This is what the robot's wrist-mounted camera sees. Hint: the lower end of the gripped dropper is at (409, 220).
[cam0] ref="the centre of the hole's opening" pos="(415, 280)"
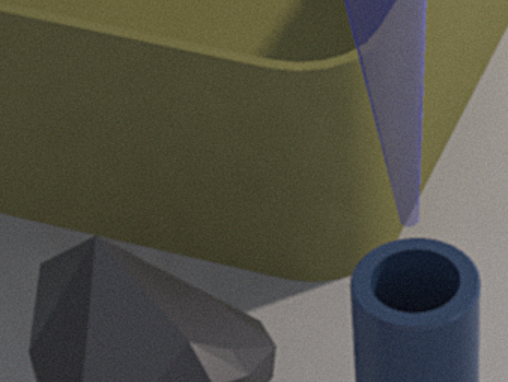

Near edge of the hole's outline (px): (416, 313)
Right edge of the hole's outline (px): (460, 279)
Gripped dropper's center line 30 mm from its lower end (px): (388, 22)

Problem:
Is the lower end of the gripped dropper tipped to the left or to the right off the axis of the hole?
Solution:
Right

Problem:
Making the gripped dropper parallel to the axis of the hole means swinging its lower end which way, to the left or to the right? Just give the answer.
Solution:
Left
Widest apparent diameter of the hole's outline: 90 px
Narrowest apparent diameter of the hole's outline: 64 px
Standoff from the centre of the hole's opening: 14.1 mm
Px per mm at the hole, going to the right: 7.8
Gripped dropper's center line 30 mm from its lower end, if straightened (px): (405, 24)
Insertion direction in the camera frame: [-0.07, 0.77, 0.64]
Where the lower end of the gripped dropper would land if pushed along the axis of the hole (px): (411, 301)
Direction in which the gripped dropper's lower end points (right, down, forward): [0.00, 0.77, 0.64]

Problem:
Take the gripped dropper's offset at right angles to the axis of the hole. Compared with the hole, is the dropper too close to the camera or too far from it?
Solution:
Too close

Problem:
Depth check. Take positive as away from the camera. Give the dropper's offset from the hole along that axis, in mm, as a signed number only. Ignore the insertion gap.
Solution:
-3.7
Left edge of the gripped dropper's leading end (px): (400, 221)

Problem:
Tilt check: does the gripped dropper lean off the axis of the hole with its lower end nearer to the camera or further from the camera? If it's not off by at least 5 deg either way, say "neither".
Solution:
neither
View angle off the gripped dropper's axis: 48 deg
